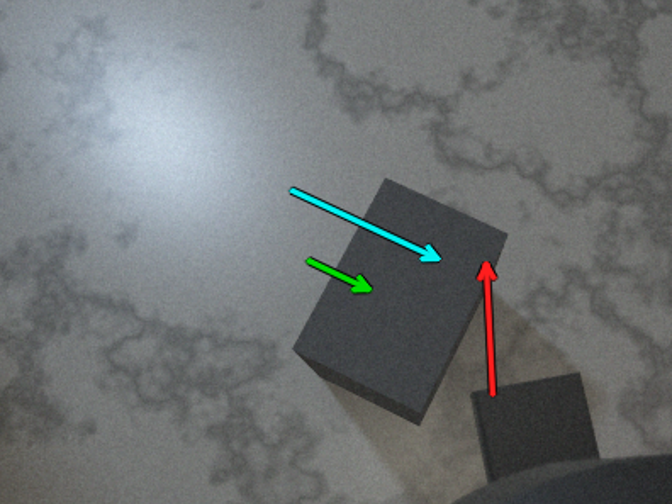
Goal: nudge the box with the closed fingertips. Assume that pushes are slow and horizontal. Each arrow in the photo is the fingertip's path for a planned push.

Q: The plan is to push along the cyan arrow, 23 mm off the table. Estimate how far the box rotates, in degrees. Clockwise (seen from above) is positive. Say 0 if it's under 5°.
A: 41
